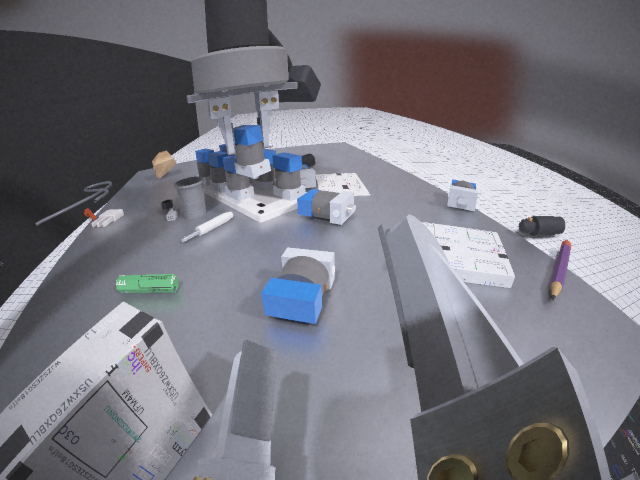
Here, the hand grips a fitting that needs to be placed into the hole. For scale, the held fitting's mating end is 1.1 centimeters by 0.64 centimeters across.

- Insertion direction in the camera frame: [0.04, 0.87, 0.49]
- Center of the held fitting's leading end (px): (254, 177)

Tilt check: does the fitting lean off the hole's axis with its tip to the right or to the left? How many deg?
5.3° right

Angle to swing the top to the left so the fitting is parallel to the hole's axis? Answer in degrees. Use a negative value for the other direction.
-5.3
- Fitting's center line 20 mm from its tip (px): (250, 156)

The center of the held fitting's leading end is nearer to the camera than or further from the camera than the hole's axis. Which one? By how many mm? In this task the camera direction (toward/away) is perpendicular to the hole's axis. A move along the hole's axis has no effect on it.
Hard to tell from this view: somewhere between 12.0 mm nearer and 0.0 mm. I'd look again from closer, or from another side.
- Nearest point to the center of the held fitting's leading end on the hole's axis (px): (257, 175)

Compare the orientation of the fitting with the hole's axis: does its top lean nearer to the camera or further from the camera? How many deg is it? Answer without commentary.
2.8° nearer
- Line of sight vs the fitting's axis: 71.5°

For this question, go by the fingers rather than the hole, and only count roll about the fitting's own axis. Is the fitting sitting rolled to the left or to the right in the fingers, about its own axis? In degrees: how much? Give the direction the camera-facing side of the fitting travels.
Can't tell exactly from this view: somewhere between 12.0° left and 28.0° right. A closer look or another angle would help.
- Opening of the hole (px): (261, 205)
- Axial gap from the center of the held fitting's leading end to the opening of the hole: 30.1 mm
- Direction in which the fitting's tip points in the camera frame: [0.12, 0.83, 0.55]

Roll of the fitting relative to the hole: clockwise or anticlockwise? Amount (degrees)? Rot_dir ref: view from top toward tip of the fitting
Hard to tell from this view: probably between 7.0° clockwise and 32.0° anticlockwise. I'd look again from closer, or from another side.
